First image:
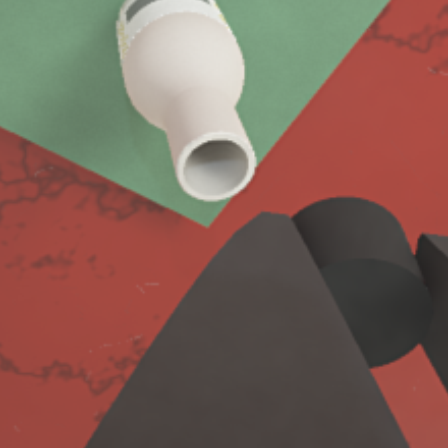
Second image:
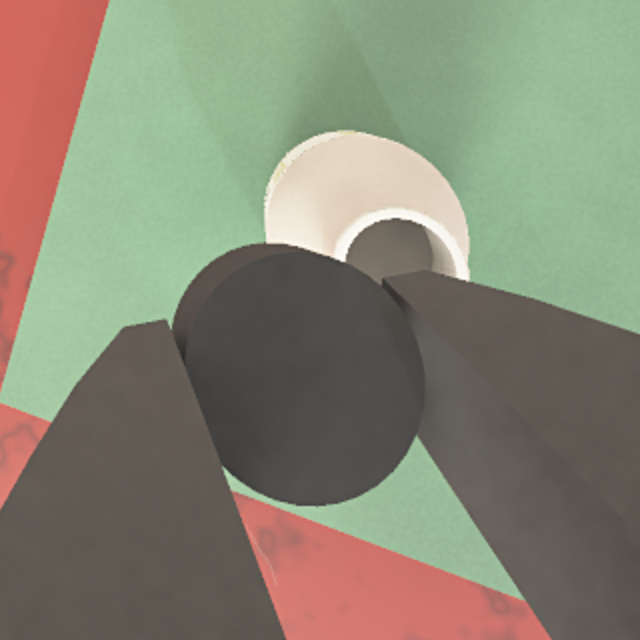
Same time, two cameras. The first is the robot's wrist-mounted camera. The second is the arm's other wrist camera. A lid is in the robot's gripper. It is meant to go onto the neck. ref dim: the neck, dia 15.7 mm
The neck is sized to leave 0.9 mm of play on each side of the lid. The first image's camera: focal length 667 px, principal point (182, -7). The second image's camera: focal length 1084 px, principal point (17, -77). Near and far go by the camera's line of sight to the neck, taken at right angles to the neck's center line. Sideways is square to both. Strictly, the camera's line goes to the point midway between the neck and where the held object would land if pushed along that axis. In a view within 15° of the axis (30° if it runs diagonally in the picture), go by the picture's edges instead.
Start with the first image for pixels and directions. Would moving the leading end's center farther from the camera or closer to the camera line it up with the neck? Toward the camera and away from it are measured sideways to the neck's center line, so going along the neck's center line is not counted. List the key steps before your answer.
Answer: Leading end at (340, 248), neck at (216, 167)
Gap along the axis ≈ 23.8 mm
Pushed straight on, it lands at (295, 163)
Its miss has a component of 27.7 px farther from the camera
Scale that way ≈ 4.21 px/mm
Offset = 27.7 / 4.21 = 6.6 mm
So: closer

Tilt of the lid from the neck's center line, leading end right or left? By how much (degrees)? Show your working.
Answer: Leading end at (340, 248)
10 mm back along its center line: (353, 295)
If it were straight, that would be at (365, 295)
The difference has a component of 11.1 px left
At about 6.68 px/mm, that's 11.1 / 6.68 = 1.7 mm
Its rear end leans asin(1.7 / 10) = 10° that way, so its leading end points right
So: 10° right
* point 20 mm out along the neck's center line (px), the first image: (240, 239)
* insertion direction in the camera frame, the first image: [-0.15, -0.35, 0.93]
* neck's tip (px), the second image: (400, 273)
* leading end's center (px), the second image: (274, 350)
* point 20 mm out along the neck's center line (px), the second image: (426, 303)
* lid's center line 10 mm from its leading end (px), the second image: (295, 368)
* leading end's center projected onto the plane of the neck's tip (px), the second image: (270, 307)
